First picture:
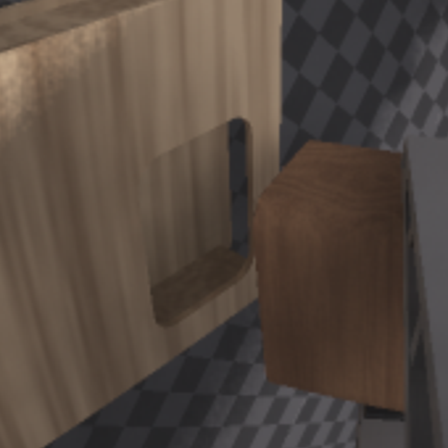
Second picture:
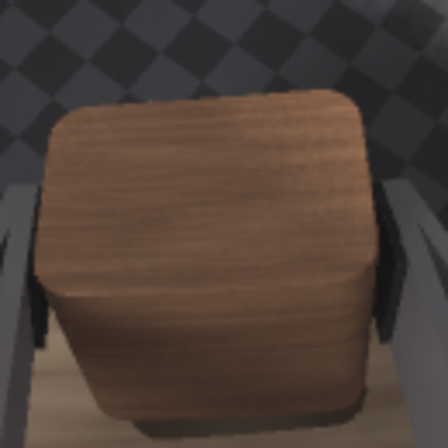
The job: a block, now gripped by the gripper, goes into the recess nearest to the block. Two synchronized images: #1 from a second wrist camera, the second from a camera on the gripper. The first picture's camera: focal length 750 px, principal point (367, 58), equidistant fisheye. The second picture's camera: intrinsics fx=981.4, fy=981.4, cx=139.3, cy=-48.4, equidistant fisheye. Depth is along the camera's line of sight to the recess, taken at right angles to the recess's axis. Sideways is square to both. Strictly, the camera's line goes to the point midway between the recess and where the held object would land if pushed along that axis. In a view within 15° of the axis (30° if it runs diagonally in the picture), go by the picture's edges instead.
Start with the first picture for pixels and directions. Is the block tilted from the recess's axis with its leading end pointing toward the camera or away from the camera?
toward

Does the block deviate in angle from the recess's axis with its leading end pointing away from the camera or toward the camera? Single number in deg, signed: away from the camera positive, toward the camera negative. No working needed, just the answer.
-10

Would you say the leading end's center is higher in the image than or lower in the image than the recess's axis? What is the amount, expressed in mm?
higher, 2.0 mm

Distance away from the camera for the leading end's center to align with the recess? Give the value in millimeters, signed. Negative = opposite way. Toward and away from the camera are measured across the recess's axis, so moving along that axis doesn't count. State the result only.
2.2

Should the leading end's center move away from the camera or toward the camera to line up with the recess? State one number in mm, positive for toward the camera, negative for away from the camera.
-2.2

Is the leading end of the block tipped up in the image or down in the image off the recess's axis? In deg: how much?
down, 17°

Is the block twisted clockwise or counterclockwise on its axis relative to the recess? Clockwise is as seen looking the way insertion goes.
clockwise

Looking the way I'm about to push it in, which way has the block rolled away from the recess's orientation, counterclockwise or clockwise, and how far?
Clockwise, 3°.
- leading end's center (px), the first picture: (291, 262)
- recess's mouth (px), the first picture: (202, 225)
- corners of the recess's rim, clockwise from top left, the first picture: (135, 167), (252, 109), (255, 270), (157, 337)
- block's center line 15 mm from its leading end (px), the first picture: (379, 278)
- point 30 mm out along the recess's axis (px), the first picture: (334, 299)
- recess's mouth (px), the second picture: (243, 349)
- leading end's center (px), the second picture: (228, 331)
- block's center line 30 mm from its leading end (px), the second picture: (207, 210)
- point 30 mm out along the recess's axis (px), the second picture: (252, 318)
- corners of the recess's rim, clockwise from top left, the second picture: (121, 275), (352, 257), (369, 421), (128, 441)
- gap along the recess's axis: 21.0 mm
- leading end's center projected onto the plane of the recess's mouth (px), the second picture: (225, 351)
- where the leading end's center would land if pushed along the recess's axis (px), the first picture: (201, 212)
